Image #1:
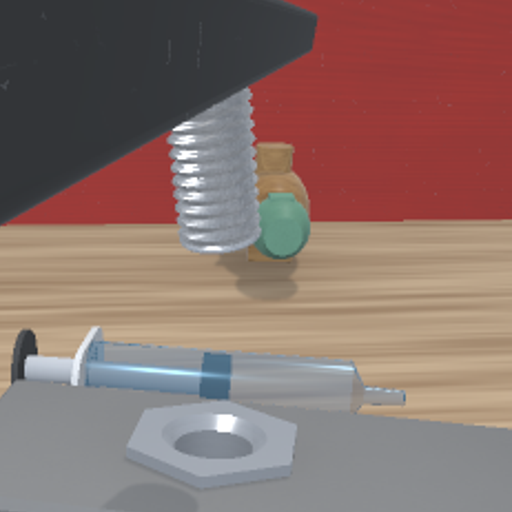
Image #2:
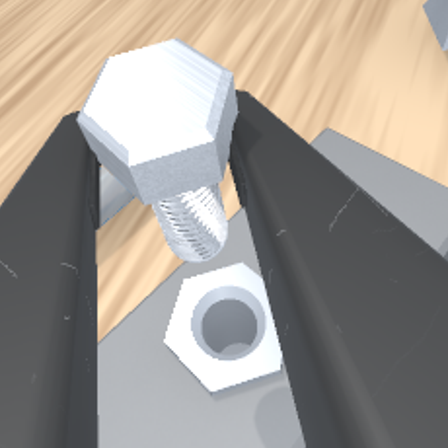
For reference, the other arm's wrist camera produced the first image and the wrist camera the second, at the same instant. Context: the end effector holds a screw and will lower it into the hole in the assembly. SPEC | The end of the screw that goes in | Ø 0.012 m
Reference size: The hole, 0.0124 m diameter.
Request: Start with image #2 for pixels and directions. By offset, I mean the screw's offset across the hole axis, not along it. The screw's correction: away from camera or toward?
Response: Toward the camera.
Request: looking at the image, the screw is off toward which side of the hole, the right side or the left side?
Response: the left side
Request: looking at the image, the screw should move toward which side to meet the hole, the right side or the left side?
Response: the right side
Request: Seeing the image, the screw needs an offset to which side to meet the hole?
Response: The right
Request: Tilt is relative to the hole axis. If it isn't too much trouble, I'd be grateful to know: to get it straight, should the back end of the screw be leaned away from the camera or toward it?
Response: Away
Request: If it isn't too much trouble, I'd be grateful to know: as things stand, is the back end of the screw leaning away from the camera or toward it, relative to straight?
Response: Toward
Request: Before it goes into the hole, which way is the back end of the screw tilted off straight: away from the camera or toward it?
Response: The back end is tilted 11° toward the camera.
